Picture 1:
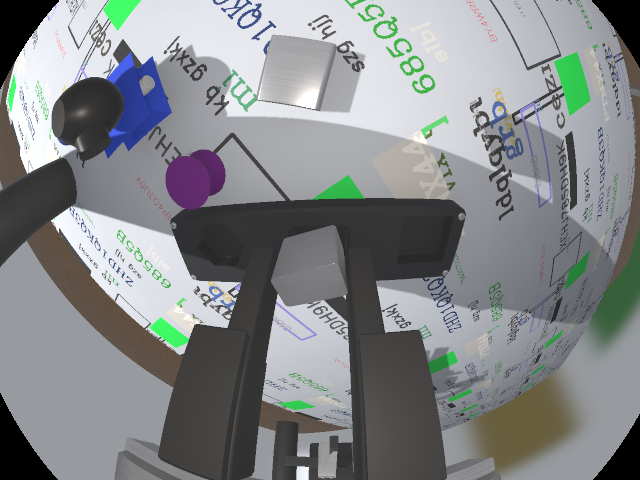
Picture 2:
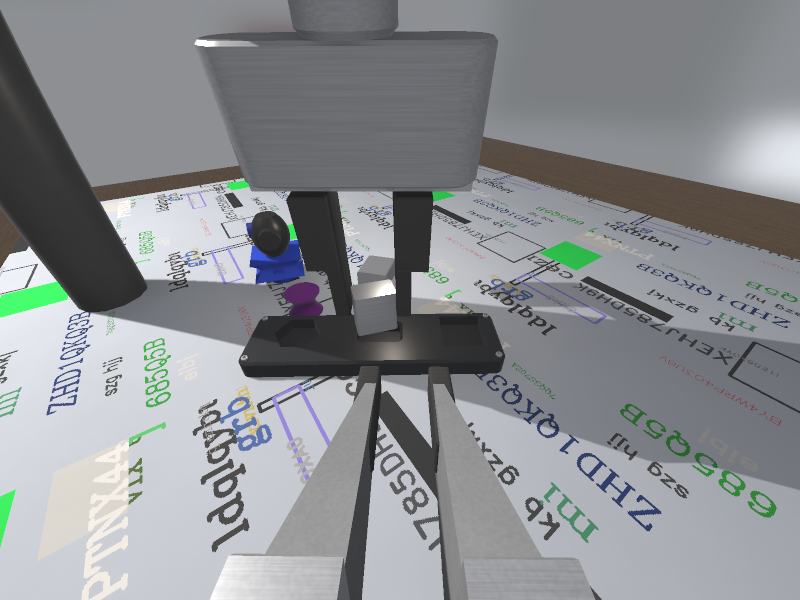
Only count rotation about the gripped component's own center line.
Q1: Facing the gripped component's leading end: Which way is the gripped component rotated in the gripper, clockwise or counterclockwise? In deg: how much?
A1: 17.2° clockwise
